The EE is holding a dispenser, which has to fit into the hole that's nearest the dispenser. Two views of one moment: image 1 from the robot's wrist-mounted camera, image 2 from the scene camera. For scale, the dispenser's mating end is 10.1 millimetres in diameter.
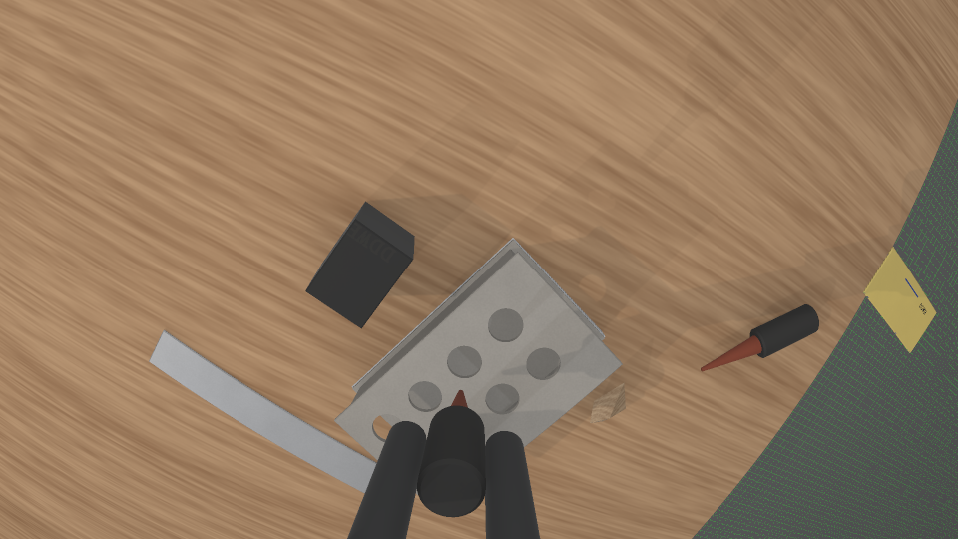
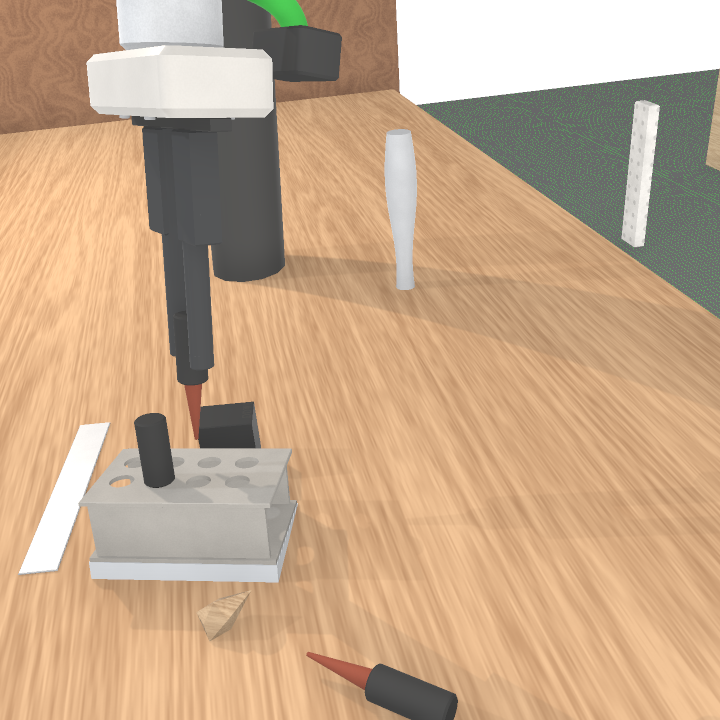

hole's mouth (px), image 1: (464, 362)
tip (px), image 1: (460, 392)
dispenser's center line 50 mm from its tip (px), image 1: (454, 451)
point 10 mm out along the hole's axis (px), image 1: (463, 371)
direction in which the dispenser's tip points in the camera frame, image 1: [0.00, -0.11, 0.99]
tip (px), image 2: (196, 439)
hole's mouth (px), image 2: (209, 462)
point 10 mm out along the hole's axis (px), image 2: (207, 446)
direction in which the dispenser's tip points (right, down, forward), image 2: [-0.01, 0.95, 0.31]
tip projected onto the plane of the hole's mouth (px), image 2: (200, 465)
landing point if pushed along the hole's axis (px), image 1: (462, 375)
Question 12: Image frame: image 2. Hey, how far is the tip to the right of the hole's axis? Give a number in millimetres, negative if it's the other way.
-5.3
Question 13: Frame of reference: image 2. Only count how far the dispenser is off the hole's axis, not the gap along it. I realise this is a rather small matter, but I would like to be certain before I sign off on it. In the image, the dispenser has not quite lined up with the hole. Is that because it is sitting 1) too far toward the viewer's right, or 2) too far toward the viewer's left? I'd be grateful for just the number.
2
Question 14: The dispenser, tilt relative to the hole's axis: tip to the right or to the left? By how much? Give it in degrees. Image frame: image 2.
left, 4.0°
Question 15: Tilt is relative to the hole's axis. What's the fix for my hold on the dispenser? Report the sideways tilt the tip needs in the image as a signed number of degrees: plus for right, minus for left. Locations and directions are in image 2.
4.0°
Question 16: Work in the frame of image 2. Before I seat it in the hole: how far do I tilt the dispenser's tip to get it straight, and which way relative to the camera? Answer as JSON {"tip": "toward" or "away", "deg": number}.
{"tip": "away", "deg": 1.5}
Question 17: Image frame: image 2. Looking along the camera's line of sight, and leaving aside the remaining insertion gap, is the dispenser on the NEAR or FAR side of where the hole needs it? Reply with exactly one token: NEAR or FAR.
NEAR
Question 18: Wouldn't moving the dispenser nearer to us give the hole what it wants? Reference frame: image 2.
No
